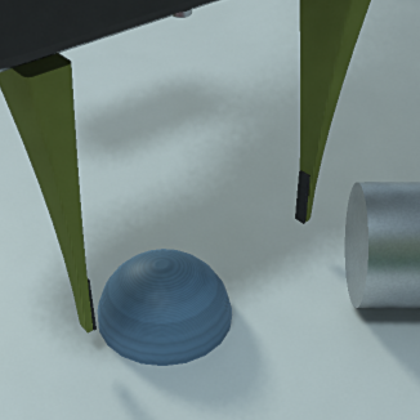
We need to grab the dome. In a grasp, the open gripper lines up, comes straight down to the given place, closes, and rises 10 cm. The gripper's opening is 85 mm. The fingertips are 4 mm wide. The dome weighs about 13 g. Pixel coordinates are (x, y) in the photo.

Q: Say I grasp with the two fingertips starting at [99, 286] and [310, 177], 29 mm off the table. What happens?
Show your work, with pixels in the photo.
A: Way in: clear.
Between the pads: nothing. They close 7 mm short of it.
Answer: The fingers miss it, and close on air.
